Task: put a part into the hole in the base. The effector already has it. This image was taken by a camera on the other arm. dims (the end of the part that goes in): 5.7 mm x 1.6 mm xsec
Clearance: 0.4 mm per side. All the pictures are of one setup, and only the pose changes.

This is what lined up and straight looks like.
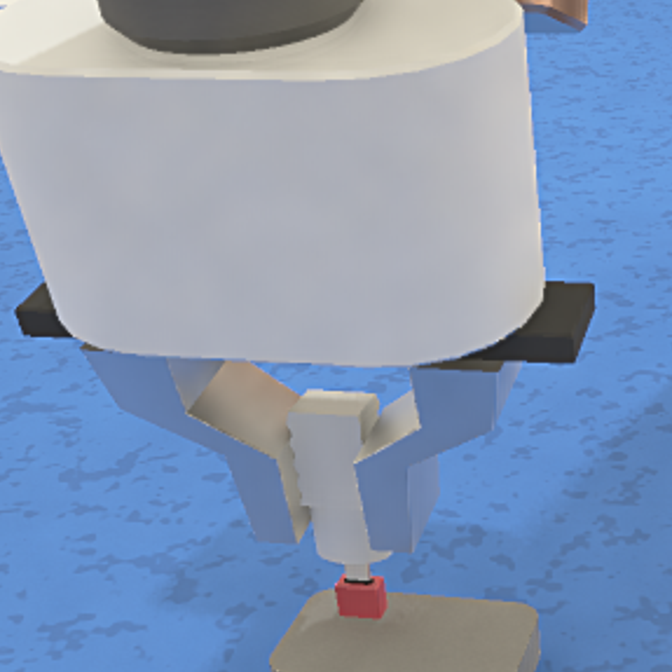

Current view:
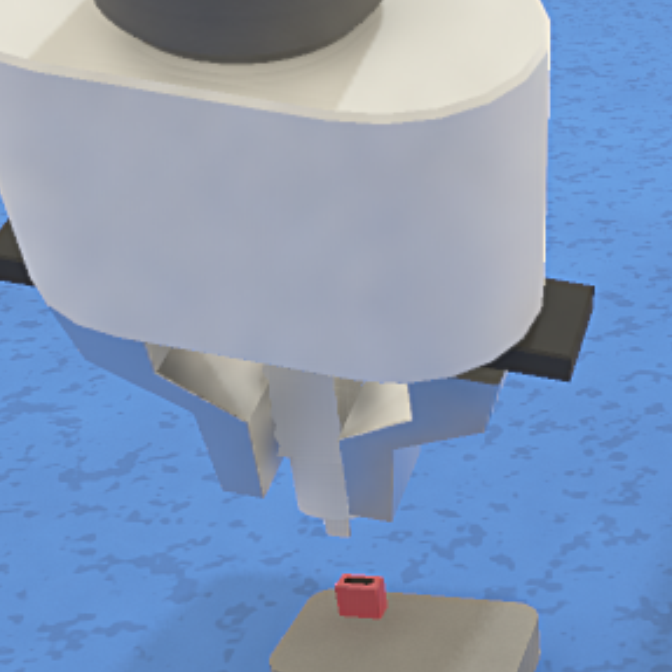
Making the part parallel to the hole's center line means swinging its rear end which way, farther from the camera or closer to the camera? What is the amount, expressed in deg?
0°
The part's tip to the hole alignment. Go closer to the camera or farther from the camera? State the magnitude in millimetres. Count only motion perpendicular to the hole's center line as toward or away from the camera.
closer, 2.6 mm
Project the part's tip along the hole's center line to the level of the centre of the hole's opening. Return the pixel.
(345, 576)

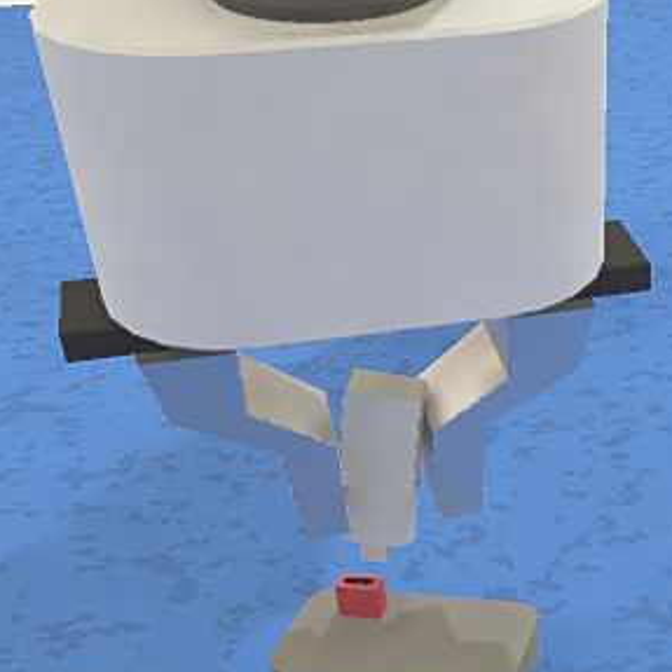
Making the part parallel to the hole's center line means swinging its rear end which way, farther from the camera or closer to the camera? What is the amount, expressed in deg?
farther, 3°
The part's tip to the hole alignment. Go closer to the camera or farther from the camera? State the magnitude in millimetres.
closer, 0.5 mm
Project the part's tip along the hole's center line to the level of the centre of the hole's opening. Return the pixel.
(377, 577)

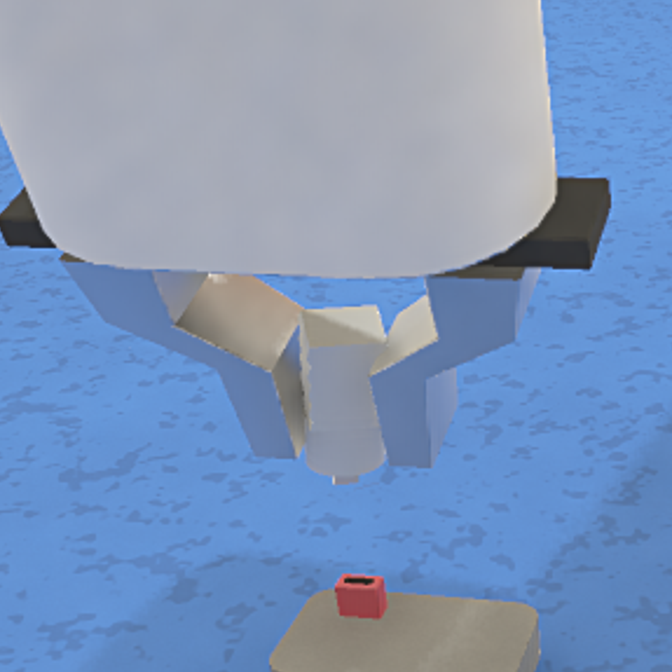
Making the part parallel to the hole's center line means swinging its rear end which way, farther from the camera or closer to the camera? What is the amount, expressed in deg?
farther, 19°
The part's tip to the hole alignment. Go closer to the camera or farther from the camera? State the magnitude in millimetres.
closer, 5.3 mm
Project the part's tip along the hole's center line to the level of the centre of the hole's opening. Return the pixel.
(359, 568)

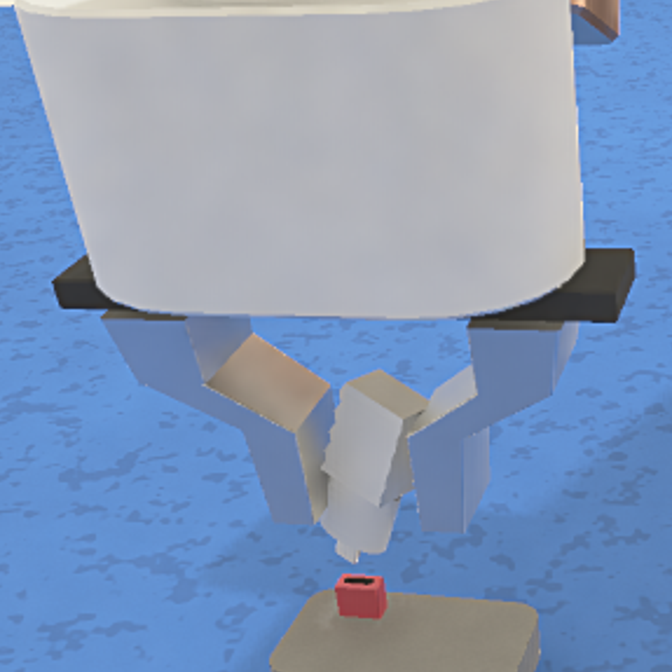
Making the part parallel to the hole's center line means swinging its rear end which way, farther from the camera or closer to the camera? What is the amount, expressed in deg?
farther, 9°
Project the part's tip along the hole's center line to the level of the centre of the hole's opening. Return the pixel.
(350, 581)

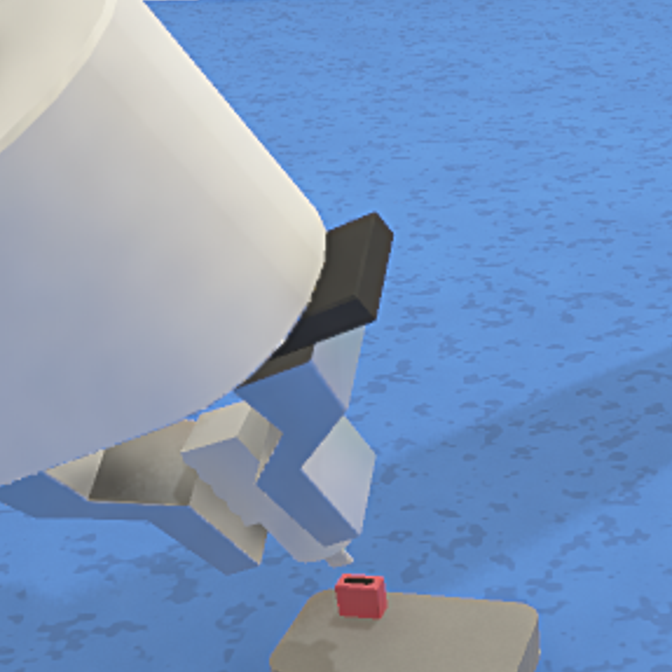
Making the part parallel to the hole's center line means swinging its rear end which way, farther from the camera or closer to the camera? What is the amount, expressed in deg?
farther, 6°
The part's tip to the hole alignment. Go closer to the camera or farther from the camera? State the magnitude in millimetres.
farther, 3.6 mm
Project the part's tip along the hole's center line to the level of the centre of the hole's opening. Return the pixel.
(347, 591)

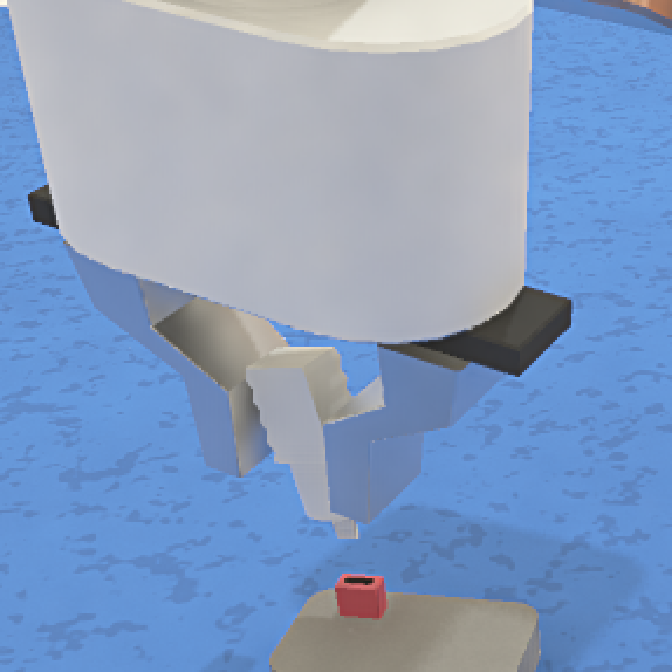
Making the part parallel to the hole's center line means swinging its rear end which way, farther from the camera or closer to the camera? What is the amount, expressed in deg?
closer, 4°
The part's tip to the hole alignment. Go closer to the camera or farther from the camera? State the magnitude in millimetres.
closer, 4.5 mm
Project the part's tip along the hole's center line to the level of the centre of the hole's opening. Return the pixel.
(354, 570)

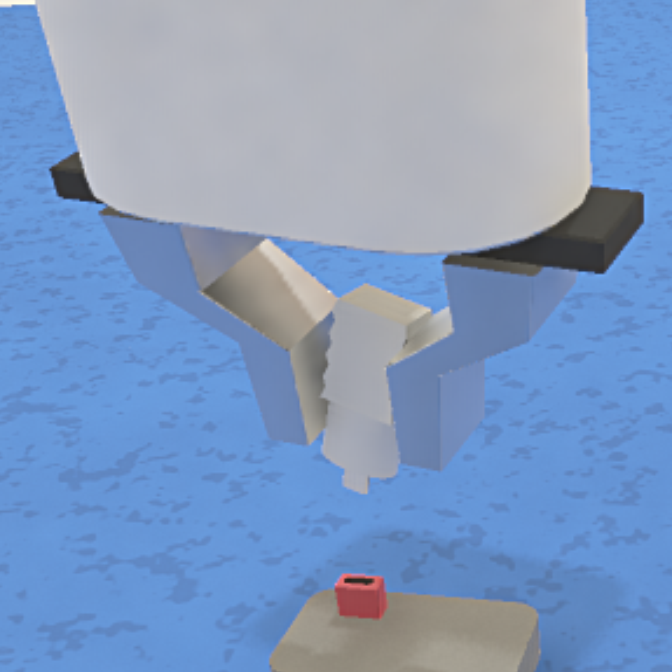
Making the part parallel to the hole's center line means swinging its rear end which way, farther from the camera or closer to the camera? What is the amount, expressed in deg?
farther, 5°
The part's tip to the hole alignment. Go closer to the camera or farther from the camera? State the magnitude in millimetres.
farther, 0.9 mm
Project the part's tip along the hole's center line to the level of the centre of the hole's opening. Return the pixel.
(368, 581)
